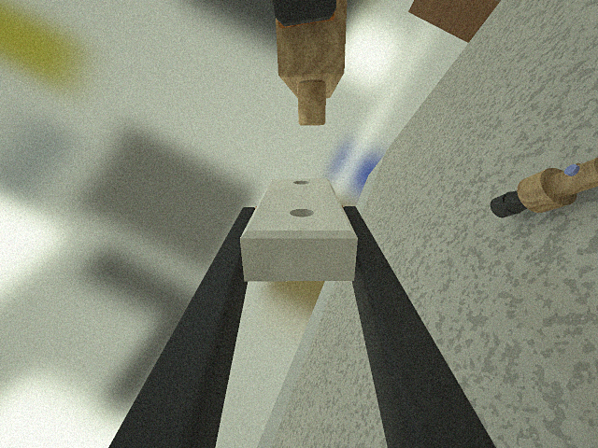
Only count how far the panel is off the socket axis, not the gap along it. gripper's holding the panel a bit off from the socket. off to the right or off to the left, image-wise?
to the right
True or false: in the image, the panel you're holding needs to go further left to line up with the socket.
True
